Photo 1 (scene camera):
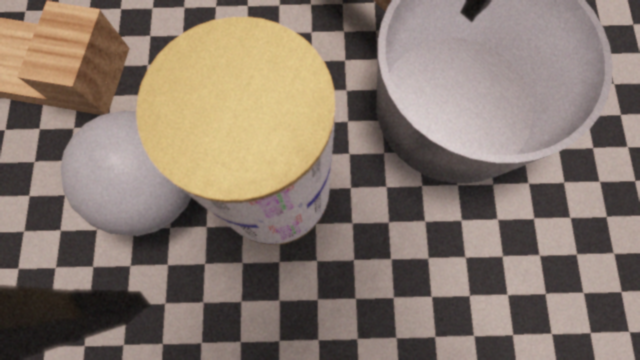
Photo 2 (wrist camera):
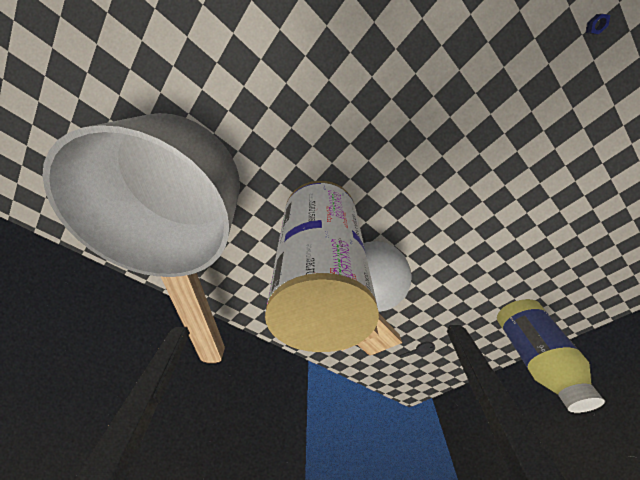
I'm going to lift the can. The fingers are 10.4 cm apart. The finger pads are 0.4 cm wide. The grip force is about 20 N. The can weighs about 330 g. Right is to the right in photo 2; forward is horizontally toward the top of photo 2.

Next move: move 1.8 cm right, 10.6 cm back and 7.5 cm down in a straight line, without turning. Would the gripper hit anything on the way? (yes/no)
no
